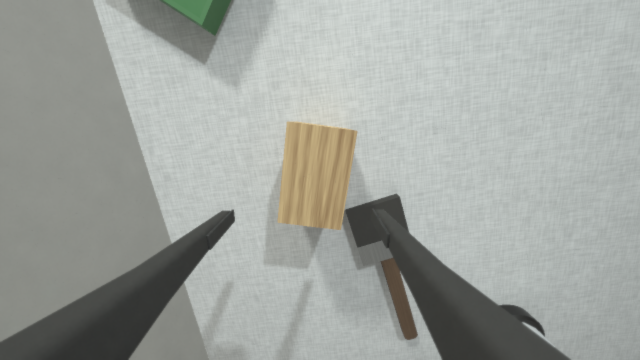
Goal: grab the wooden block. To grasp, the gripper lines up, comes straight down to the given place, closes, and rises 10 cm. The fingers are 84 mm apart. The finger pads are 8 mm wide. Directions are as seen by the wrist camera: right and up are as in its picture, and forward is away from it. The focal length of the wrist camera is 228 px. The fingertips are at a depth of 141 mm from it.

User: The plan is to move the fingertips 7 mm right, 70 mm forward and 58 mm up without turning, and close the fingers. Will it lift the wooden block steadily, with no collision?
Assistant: Yes.

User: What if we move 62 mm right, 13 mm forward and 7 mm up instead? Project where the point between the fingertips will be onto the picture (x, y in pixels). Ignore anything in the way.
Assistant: (396, 201)

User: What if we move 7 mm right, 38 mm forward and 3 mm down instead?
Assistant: (316, 211)

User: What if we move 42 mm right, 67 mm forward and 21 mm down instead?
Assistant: (354, 226)

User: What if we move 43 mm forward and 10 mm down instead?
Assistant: (307, 218)

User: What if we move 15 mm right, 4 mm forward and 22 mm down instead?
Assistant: (326, 249)

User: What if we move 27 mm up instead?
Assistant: (303, 170)

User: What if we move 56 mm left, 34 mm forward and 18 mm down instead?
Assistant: (232, 232)

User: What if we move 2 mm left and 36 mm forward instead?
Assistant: (303, 207)
